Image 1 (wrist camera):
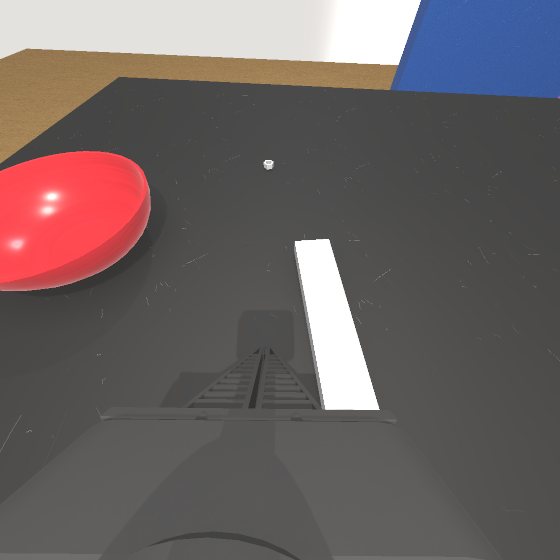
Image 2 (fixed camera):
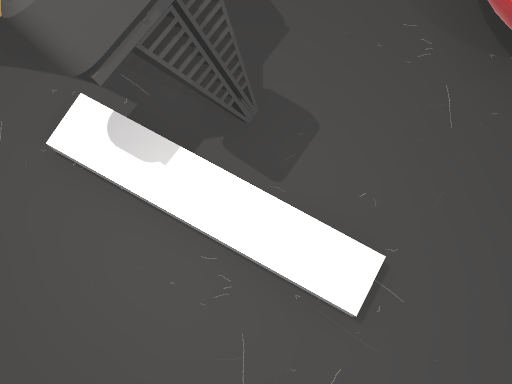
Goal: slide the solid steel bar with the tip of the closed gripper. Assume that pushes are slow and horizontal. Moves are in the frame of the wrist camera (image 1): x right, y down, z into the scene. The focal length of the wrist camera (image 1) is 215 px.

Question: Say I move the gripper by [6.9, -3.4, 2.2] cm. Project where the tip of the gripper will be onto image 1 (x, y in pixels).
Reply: [343, 303]

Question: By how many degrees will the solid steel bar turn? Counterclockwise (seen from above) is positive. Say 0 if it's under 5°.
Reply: -19

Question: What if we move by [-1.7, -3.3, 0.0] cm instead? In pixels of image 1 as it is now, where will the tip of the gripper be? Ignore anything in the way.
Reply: [244, 307]

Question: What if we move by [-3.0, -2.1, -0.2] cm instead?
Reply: [226, 323]

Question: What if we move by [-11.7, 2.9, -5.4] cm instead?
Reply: [46, 433]

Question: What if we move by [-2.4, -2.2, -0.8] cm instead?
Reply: [233, 323]
